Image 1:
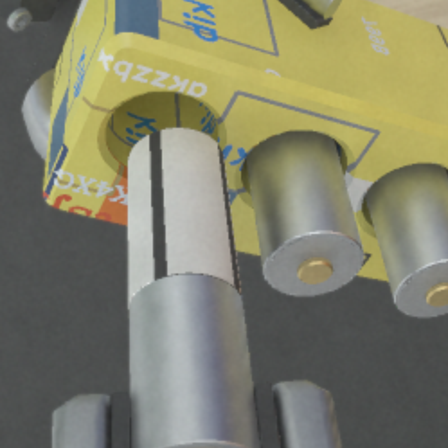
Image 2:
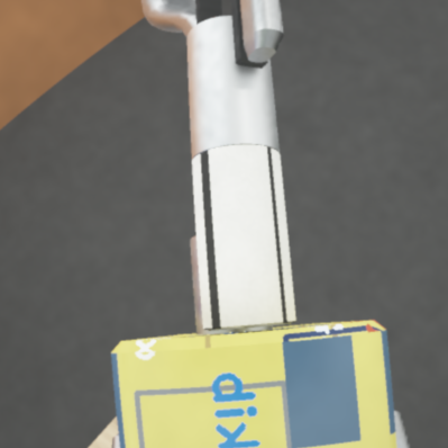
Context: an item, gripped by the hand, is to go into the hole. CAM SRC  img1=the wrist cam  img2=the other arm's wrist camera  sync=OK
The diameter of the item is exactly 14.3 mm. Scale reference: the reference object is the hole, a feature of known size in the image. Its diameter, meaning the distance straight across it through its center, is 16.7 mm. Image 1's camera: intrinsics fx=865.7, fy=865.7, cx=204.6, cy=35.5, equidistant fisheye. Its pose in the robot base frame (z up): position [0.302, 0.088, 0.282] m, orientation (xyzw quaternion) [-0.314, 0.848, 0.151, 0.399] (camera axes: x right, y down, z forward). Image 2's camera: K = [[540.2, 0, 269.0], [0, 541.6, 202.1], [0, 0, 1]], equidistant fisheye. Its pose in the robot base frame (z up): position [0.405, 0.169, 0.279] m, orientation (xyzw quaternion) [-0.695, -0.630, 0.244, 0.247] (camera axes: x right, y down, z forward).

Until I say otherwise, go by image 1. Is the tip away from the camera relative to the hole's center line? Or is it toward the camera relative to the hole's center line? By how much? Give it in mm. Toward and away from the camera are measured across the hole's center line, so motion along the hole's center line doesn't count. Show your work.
Image 1: tip at (176, 162), hole at (162, 140)
Image 2: tip at (249, 327), hole at (231, 333)
Let g be the gap along the axis, d the offset away from image 1's camera, and s the offset to the right in image 1
s ≈ 1.9 mm
In image 1 it looks 3.3 mm out along the axis: 0.68 g + 0.74 d - 0.01 s = 3.3
In image 2 it looks 0.7 mm out along the axis: 1.0 g + 0.01 s = 0.7
Solving: g = 0.7 mm, d = 3.9 mm
Answer: 3.9 mm away
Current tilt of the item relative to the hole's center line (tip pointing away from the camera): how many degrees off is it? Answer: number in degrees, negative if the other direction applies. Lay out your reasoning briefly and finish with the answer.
Tip at (176, 162)
30 mm back along its center line: (187, 328)
If it were straight, that would be at (187, 328)
The difference has a component of 0.0 px away from the camera
At about 4.57 px/mm, that's 0.0 / 4.57 = 0.0 mm
Its rear end leans asin(0.0 / 30) = 0° that way
Answer: 0
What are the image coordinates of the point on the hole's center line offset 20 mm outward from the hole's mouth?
(167, 244)
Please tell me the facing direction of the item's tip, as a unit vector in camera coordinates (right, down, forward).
[-0.07, -0.58, 0.81]
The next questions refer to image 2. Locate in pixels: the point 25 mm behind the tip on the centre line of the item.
(236, 170)
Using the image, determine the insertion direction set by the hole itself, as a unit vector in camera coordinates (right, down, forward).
[0.09, 0.97, -0.22]
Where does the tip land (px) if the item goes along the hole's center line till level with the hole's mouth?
(250, 331)
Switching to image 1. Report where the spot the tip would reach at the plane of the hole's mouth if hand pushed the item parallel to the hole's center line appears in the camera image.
(175, 159)
